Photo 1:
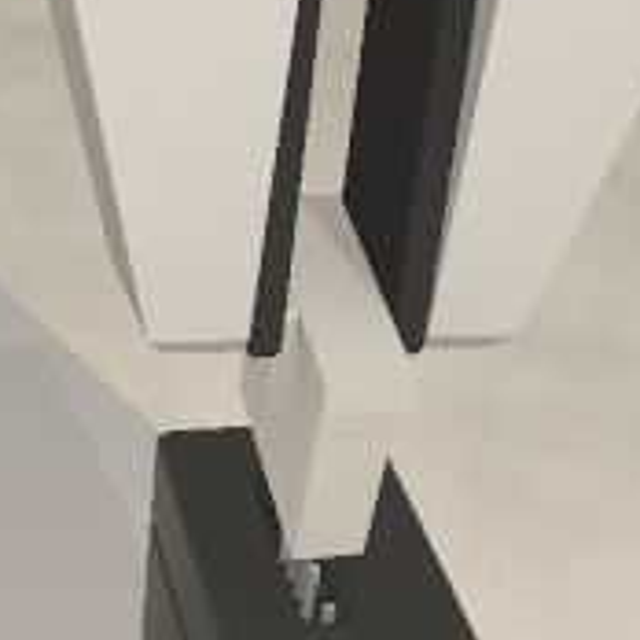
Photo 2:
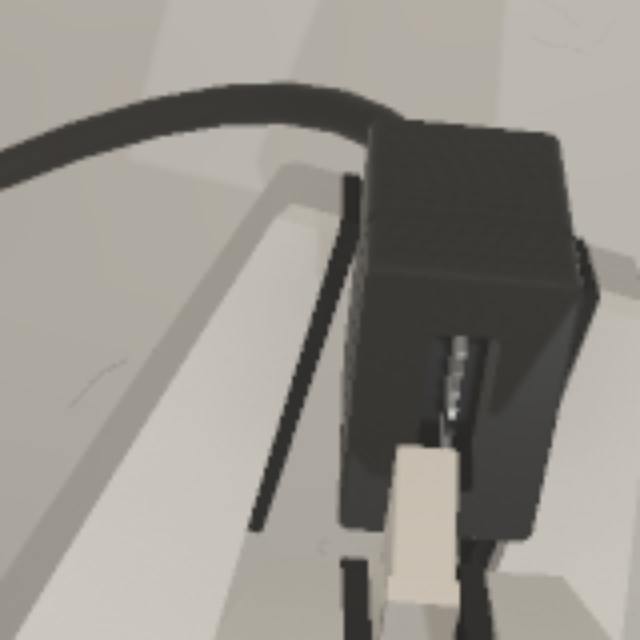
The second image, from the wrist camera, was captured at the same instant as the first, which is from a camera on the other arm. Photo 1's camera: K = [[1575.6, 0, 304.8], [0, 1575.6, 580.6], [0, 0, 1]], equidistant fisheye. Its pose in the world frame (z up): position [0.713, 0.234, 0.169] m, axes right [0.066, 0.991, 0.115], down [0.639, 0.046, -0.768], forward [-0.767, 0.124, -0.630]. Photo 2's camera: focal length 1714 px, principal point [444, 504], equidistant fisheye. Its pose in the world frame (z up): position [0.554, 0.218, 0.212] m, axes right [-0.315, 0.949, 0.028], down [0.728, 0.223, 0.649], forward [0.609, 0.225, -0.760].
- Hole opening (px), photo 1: [312, 540]
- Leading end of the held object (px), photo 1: [298, 467]
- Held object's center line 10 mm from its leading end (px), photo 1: [321, 348]
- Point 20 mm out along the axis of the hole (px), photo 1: [355, 283]
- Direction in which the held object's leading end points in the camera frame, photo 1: [-0.13, 0.63, 0.76]
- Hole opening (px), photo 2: [454, 416]
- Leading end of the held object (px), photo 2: [417, 508]
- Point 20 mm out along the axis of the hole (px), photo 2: [461, 597]
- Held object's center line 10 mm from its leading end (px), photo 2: [412, 615]
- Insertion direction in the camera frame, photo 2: [-0.02, -0.67, 0.74]
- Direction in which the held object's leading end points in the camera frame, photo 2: [0.02, -0.78, 0.63]
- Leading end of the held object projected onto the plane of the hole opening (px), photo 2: [416, 438]
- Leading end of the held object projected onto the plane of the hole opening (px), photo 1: [282, 569]
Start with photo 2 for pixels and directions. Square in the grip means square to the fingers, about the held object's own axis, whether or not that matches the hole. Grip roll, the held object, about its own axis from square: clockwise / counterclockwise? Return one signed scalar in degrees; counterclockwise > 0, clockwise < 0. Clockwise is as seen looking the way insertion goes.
0
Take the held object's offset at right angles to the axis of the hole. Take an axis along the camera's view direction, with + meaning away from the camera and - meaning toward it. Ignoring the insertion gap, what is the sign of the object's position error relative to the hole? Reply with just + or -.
+
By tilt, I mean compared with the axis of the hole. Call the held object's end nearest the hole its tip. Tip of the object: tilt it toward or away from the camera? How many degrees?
Away, 8°
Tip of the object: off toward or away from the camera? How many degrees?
Toward, 8°
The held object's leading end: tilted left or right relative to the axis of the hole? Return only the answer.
Right
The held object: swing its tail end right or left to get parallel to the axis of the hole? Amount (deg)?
3° right
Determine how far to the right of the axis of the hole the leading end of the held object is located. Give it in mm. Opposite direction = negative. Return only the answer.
-3
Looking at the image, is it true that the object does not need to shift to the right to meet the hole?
No
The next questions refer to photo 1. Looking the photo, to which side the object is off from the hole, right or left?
Left
